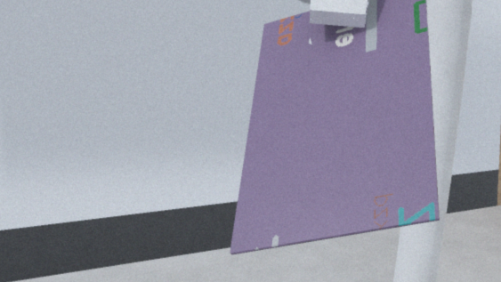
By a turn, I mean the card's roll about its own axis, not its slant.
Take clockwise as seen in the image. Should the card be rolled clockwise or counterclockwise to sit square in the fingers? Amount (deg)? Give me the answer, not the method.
Clockwise, 24 degrees

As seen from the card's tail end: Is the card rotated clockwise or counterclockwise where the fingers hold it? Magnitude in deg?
Clockwise, 24 degrees

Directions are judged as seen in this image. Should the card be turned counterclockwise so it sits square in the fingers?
No

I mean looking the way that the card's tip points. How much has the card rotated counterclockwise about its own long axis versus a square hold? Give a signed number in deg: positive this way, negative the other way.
-24
